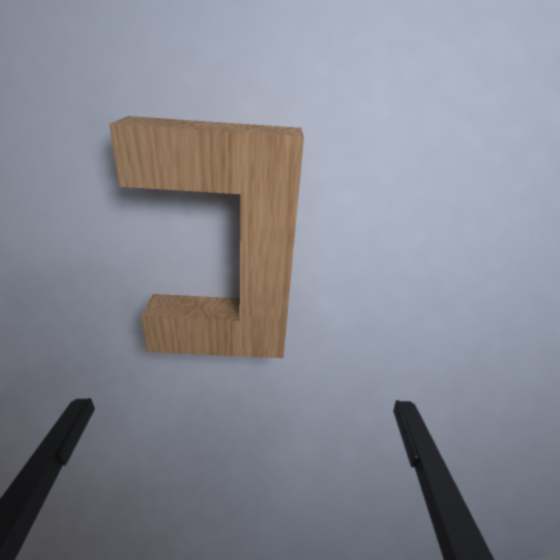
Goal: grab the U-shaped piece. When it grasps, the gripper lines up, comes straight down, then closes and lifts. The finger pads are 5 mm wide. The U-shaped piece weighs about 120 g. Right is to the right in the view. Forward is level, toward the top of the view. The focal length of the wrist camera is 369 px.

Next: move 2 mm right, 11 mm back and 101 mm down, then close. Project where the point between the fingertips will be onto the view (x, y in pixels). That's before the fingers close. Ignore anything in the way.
[263, 273]

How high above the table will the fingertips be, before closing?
29 mm

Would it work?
No

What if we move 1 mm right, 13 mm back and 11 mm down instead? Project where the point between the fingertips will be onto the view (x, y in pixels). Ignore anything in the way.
[251, 404]

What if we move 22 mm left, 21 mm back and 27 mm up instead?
[164, 530]

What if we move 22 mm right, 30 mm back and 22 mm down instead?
[305, 410]
